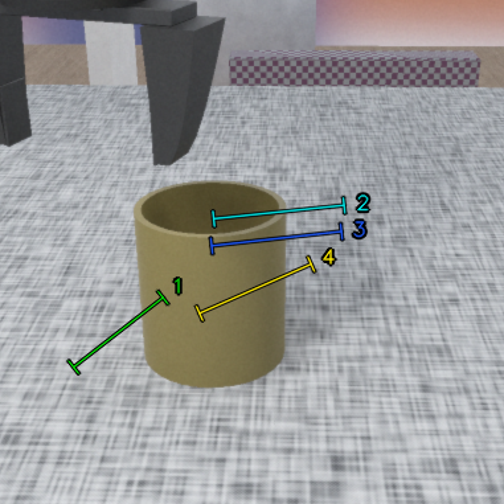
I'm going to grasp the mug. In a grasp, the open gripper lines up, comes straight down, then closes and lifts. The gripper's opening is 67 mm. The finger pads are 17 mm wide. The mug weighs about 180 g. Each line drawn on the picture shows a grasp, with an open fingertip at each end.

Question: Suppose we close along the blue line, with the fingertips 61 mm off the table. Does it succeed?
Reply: Yes
